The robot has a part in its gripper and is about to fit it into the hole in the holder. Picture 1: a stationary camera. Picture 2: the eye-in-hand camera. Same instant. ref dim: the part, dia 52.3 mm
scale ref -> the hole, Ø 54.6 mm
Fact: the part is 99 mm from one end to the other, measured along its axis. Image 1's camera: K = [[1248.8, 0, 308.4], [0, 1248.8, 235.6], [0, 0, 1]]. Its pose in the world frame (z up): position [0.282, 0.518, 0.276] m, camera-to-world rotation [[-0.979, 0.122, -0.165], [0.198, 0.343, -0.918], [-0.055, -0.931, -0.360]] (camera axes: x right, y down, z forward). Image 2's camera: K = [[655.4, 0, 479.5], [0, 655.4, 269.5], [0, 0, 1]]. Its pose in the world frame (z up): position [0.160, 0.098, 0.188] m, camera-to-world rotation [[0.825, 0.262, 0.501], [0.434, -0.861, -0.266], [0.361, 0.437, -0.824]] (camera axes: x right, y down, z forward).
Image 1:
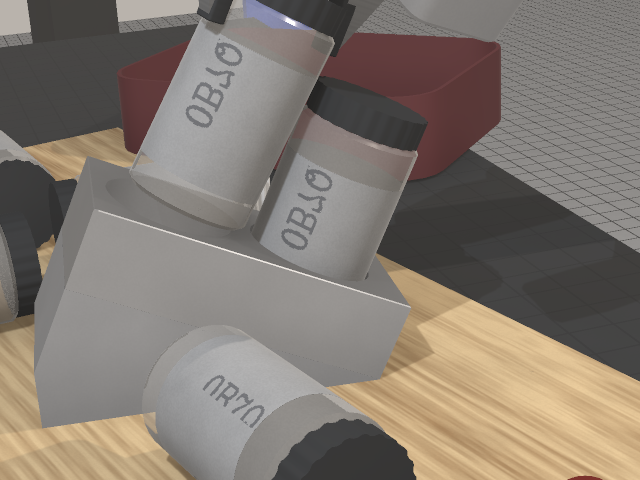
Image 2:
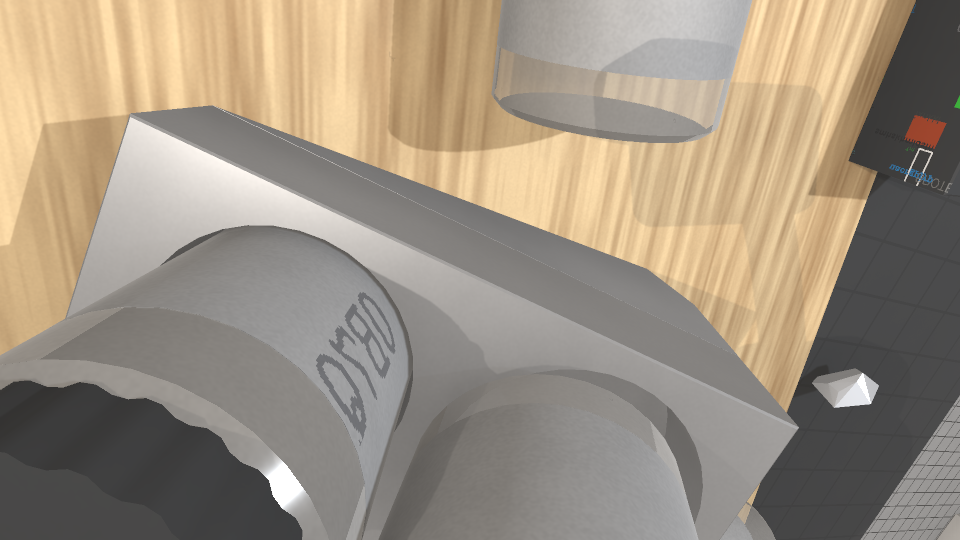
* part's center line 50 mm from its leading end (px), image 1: (238, 93)
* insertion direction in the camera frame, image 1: [-0.37, 0.89, 0.25]
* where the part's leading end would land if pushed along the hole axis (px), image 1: (182, 211)
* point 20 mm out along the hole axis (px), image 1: (185, 162)
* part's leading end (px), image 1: (185, 202)
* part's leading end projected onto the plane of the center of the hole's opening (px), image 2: (542, 480)
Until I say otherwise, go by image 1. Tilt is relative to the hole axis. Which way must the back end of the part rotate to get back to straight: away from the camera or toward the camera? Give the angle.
Toward the camera, 3.8°
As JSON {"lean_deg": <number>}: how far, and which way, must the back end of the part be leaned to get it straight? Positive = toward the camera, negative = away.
{"lean_deg": 3.8}
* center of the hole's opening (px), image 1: (169, 206)
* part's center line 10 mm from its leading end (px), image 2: (541, 526)
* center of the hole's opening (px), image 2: (565, 493)
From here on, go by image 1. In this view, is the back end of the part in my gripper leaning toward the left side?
No
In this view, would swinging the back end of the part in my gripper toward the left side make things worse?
No
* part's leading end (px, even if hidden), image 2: (543, 492)
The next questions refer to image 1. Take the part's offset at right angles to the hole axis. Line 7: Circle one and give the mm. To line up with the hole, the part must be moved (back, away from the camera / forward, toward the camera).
Forward, toward the camera, 0.7 mm
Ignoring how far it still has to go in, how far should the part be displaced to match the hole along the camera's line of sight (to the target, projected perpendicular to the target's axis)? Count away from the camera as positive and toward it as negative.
-0.7 mm
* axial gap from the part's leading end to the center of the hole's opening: 4.1 mm
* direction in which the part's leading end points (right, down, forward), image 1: [-0.44, 0.88, 0.18]
